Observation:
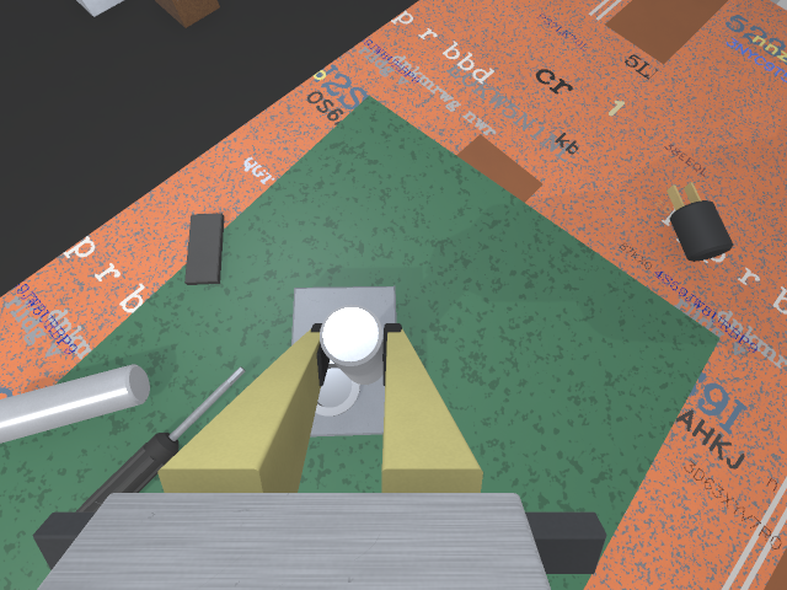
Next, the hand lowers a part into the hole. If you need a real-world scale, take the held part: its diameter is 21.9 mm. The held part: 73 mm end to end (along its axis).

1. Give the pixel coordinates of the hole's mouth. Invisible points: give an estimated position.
(330, 385)

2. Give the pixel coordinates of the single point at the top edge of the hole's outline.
(331, 363)

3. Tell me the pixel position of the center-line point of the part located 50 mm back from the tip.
(356, 345)

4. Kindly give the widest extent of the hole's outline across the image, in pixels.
45 px

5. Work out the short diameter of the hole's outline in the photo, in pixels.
42 px

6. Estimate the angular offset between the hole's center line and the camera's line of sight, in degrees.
8.1 degrees

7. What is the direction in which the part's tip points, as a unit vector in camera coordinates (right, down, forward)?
[0.00, 0.31, 0.95]

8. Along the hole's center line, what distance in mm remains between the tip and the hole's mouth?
Can't tell exactly from nearly end-on: probably 0 to 6 mm. A side view would settle it.

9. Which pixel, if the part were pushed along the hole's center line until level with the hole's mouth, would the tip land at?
(365, 363)

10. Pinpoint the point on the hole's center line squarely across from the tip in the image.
(330, 385)

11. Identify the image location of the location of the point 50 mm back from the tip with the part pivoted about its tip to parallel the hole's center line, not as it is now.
(362, 346)

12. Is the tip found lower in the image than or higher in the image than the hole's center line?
Higher

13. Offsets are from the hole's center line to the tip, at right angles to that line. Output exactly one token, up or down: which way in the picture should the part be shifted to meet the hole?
down

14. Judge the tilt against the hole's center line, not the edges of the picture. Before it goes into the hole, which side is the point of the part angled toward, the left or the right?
It's angled toward the right.

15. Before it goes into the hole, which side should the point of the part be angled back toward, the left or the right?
It should be angled back toward the left.

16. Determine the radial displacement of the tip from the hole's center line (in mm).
20.7 mm
